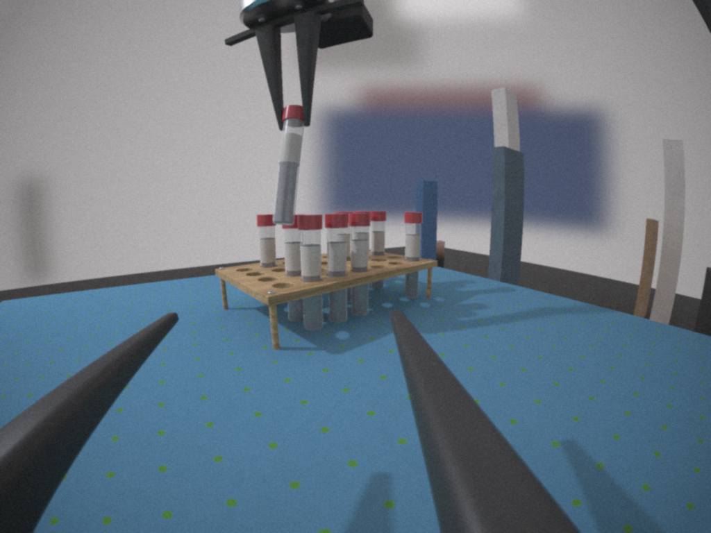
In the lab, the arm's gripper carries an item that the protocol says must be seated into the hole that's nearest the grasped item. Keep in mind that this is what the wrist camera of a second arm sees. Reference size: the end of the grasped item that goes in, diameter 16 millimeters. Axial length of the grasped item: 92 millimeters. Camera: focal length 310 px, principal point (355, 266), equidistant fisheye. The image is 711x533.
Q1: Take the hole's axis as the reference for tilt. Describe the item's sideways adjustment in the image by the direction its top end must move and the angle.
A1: Left, 6°

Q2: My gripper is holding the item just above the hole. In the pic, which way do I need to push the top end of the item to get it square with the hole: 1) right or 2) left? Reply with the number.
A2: 2

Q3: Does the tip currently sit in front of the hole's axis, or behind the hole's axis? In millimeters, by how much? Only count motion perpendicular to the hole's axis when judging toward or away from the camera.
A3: Unclear from this view: somewhere between 0 mm and 13 mm behind. I'd look again from closer, or from another side.

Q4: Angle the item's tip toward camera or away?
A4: away
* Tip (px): (283, 223)
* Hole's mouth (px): (283, 285)
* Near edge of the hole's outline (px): (283, 287)
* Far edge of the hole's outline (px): (283, 282)
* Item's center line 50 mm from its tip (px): (289, 158)
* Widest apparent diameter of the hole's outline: 22 px
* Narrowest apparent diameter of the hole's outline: 6 px
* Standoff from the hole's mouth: 45 mm
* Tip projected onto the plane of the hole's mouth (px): (285, 283)
